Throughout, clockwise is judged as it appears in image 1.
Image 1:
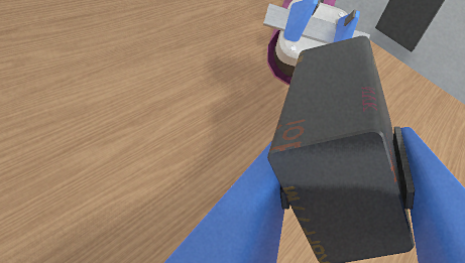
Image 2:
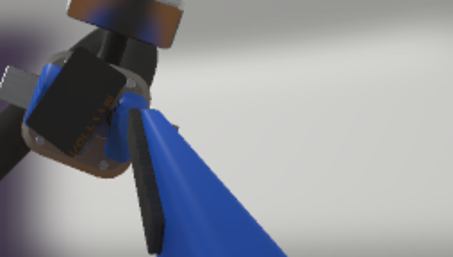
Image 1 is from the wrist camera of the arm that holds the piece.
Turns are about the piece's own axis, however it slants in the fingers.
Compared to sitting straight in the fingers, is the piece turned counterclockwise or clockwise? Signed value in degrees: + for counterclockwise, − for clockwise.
15
